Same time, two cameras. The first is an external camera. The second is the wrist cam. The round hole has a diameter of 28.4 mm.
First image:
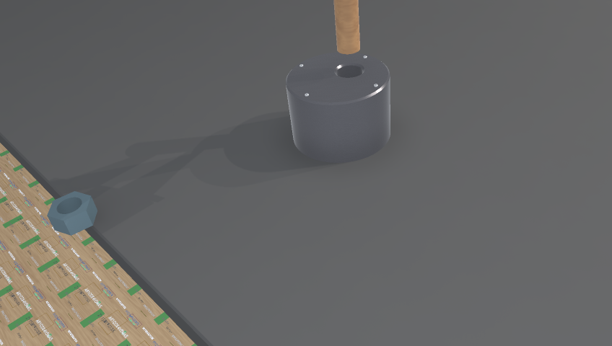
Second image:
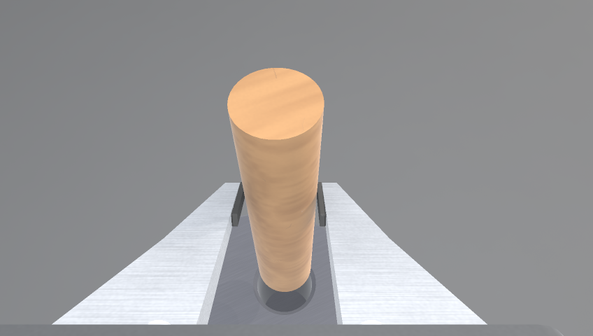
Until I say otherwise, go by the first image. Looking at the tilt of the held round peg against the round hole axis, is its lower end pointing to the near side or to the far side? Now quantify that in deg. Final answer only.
0 degrees
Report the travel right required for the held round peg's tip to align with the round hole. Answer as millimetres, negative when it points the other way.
-0.5
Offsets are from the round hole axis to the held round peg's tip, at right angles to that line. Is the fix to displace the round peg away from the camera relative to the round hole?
Yes
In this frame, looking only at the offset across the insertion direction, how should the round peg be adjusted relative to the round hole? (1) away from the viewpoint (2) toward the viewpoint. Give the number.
1
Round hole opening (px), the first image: (349, 70)
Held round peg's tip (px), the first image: (348, 48)
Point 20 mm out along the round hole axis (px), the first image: (348, 53)
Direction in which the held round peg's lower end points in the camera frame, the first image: [0.10, 0.78, 0.62]
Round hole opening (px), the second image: (284, 282)
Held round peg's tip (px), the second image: (284, 266)
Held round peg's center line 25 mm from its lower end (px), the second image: (283, 244)
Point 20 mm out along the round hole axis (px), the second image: (283, 268)
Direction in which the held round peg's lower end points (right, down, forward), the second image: [0.00, 0.56, 0.83]
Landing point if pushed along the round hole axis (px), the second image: (286, 284)
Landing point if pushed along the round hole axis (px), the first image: (349, 70)
